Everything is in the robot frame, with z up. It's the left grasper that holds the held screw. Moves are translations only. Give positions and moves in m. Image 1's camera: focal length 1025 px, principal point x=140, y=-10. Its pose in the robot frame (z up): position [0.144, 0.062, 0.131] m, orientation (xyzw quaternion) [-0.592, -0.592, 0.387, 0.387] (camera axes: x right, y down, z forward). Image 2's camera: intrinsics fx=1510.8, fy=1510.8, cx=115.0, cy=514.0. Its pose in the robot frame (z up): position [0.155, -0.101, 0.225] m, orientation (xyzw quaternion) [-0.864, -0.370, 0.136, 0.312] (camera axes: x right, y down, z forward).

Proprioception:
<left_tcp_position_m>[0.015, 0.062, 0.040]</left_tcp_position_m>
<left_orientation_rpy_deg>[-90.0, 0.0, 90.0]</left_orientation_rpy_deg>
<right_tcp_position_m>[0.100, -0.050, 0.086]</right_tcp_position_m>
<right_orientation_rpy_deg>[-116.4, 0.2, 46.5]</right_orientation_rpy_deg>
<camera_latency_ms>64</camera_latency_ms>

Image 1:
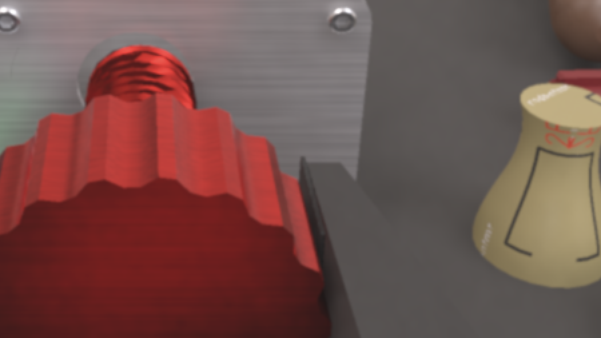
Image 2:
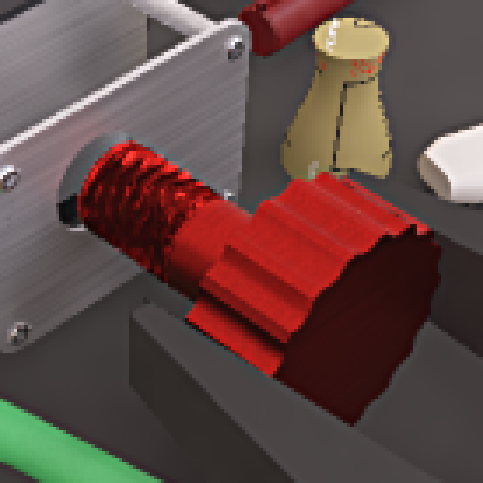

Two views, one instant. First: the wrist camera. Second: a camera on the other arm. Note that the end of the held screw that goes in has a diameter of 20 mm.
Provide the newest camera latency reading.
64 ms
